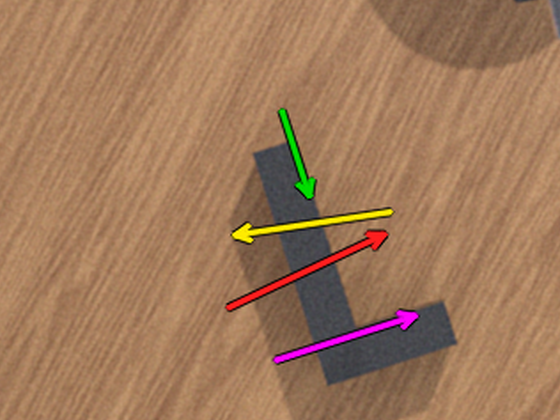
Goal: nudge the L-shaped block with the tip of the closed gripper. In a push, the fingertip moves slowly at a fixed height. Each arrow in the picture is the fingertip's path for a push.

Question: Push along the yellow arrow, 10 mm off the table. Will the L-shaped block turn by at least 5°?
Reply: Yes
